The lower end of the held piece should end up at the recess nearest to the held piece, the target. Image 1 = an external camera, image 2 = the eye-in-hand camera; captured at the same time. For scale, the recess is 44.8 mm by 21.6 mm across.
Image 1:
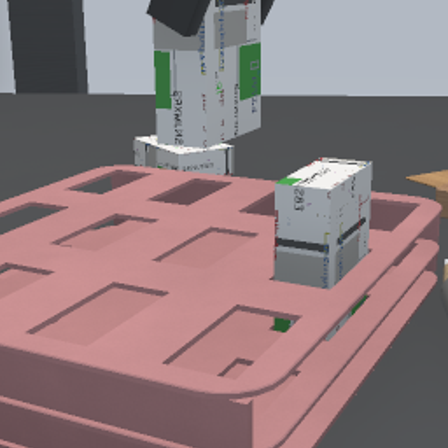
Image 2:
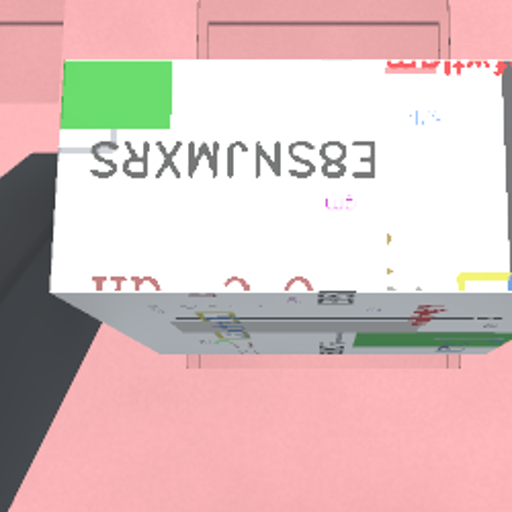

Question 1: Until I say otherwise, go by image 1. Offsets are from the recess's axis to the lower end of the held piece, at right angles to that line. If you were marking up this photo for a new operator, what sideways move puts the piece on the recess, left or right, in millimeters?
Left, 1.8 mm

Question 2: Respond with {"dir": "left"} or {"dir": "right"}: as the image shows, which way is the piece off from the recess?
{"dir": "right"}

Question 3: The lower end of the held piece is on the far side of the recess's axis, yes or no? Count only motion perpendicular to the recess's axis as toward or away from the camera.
no

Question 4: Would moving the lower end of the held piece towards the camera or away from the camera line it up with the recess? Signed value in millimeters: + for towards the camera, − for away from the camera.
-1.1
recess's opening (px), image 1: (208, 246)
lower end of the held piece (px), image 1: (211, 135)
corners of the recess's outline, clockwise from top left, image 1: (151, 260), (210, 226), (260, 233), (205, 269)
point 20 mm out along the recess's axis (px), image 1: (207, 194)
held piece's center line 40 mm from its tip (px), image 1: (209, 18)
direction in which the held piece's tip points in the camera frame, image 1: [0.01, 0.95, 0.32]
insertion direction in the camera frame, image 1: [0.01, 0.95, 0.32]
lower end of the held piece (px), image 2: (323, 281)
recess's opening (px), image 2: (323, 302)
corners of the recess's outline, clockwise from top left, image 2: (190, 238), (456, 238), (460, 368), (186, 368)
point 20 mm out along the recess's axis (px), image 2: (323, 287)
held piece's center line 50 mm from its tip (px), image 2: (323, 209)
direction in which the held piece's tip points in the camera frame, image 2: [0.00, 0.27, 0.96]
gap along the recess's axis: 41.7 mm
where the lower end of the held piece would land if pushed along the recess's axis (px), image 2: (323, 315)
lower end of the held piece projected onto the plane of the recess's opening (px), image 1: (213, 247)
